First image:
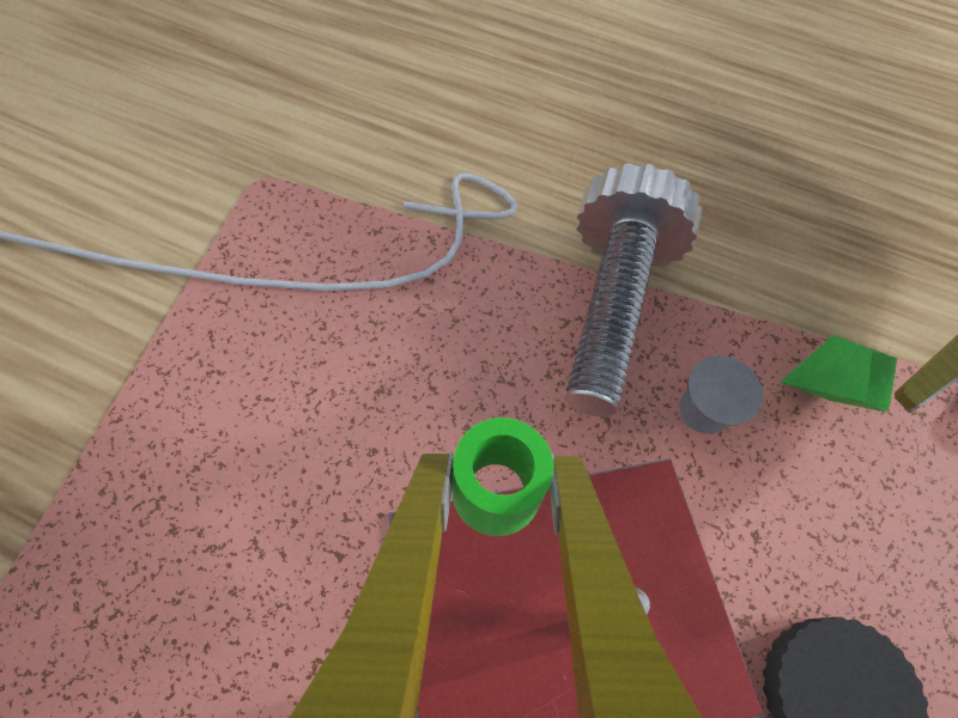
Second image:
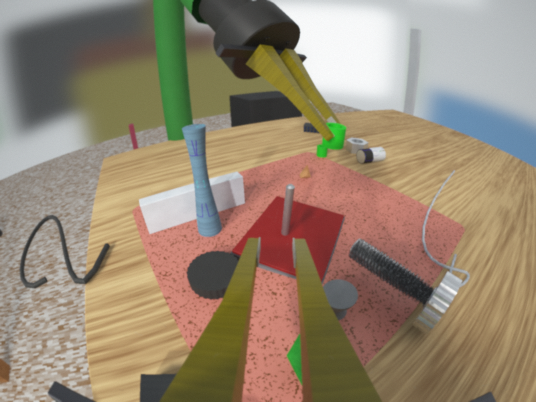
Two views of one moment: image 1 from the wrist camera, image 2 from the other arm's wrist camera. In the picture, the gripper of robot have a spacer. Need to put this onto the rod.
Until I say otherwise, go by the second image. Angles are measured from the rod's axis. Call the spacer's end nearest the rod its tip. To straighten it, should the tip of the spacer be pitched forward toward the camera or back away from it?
The tip should be pitched forward toward the camera.

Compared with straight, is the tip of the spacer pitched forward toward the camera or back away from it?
The tip is pitched back away from the camera.

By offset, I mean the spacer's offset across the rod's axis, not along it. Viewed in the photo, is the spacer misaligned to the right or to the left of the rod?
Right

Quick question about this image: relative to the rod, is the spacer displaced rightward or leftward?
It's displaced rightward.

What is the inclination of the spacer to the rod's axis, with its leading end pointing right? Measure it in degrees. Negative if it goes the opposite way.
+1

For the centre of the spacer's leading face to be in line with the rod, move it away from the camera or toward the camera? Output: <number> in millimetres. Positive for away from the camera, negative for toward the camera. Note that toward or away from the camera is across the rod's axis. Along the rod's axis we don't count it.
-25.7
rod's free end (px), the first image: (636, 602)
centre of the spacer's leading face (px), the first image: (496, 491)
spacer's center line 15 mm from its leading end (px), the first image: (502, 469)
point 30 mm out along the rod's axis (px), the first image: (669, 582)
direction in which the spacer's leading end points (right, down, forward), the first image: [-0.05, 0.47, 0.88]
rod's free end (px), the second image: (290, 185)
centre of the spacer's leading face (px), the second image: (332, 145)
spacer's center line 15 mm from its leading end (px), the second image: (334, 129)
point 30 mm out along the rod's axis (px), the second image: (293, 153)
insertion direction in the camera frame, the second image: [-0.05, 0.83, 0.55]
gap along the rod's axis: 32.3 mm
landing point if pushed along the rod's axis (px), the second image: (327, 177)
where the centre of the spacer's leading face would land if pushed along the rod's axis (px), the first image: (491, 526)

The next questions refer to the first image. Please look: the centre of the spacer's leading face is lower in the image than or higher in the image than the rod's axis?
higher

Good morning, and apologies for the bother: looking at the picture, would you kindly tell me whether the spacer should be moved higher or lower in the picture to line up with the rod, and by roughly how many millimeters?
Lower, by 18.9 mm
